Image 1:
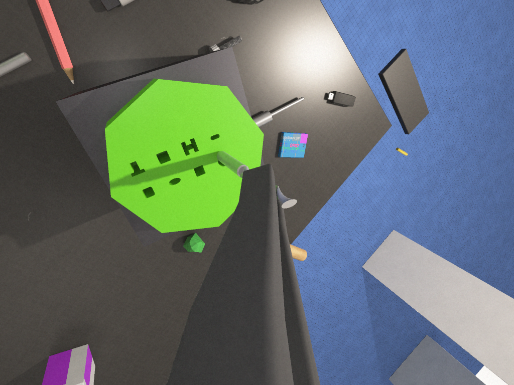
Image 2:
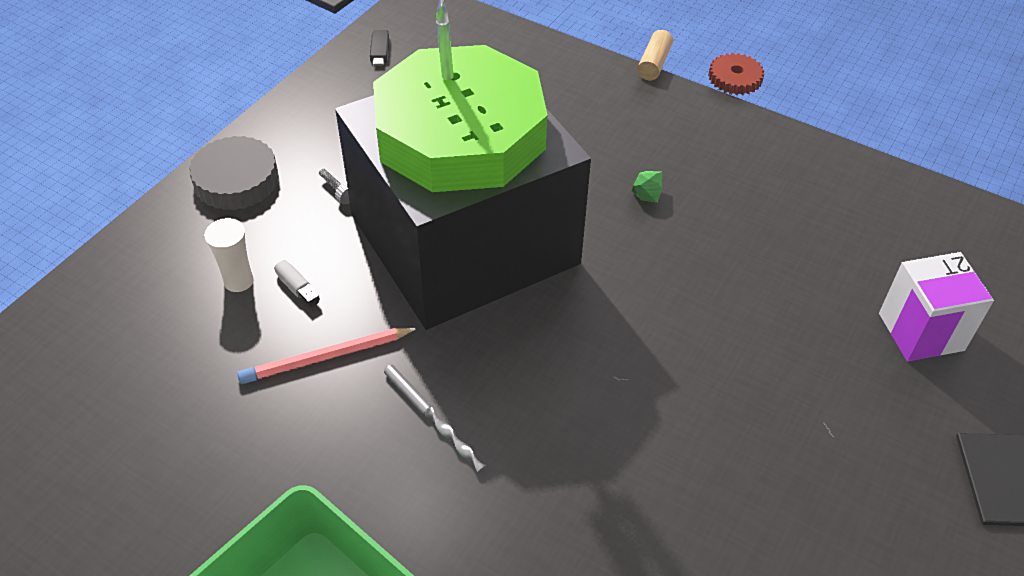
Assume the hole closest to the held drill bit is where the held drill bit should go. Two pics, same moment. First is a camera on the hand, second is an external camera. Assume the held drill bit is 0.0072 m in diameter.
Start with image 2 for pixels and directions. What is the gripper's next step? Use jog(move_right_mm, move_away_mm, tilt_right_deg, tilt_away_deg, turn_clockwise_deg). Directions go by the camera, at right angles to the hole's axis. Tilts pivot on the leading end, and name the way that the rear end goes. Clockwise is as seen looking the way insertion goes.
jog(3.6, 2.1, 2, 0, 0)
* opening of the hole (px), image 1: (223, 160)
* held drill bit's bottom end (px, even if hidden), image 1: (221, 156)
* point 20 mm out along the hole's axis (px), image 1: (233, 169)
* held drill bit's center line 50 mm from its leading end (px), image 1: (250, 176)
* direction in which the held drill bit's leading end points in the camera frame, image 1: [-0.41, -0.32, 0.85]
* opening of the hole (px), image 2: (453, 76)
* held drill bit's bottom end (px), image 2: (447, 77)
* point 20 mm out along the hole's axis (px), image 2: (452, 48)
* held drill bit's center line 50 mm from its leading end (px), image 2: (441, 5)
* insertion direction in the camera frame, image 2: [-0.01, 0.65, 0.76]
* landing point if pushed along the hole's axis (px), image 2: (447, 78)
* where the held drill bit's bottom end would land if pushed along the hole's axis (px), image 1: (221, 155)
